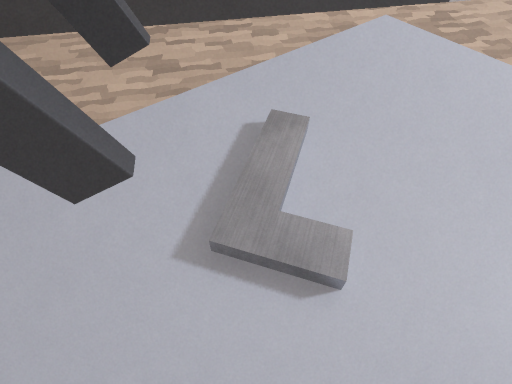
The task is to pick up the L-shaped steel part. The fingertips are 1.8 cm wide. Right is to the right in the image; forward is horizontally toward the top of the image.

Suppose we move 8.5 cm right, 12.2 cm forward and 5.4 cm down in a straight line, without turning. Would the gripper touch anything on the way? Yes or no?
No
